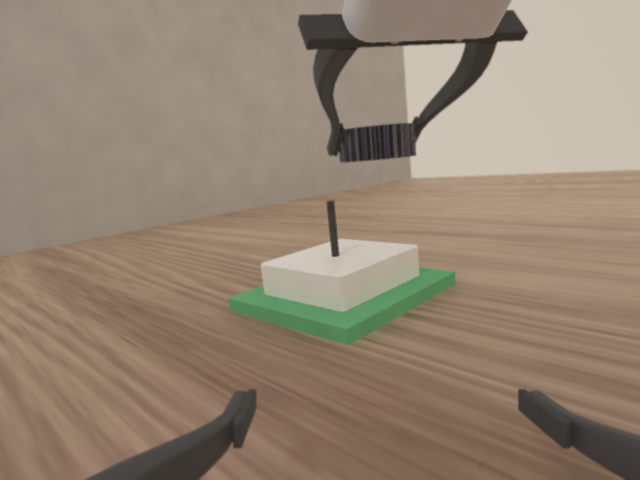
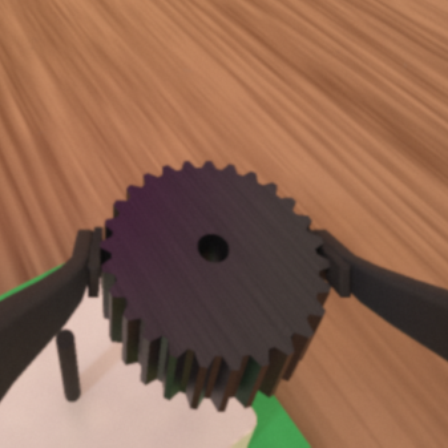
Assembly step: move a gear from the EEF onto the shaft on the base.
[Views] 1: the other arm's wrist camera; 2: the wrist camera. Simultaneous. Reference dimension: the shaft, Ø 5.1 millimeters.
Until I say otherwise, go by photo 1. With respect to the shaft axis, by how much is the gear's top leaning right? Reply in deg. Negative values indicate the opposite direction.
1
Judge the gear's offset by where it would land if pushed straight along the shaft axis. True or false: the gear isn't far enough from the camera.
False
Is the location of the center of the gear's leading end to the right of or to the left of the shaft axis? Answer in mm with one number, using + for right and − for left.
32
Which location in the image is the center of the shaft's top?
(330, 200)
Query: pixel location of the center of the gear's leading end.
(377, 159)
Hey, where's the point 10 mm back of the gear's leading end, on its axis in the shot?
(376, 143)
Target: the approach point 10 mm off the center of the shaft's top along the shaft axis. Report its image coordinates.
(328, 185)
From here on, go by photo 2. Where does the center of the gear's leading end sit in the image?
(203, 295)
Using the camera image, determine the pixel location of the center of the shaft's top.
(65, 339)
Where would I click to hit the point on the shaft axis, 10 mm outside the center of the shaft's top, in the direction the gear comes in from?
(62, 320)
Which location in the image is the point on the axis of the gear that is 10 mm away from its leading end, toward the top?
(208, 272)
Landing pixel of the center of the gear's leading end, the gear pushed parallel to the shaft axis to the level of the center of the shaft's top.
(195, 338)
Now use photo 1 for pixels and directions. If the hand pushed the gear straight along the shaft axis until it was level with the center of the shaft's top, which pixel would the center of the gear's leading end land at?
(380, 194)
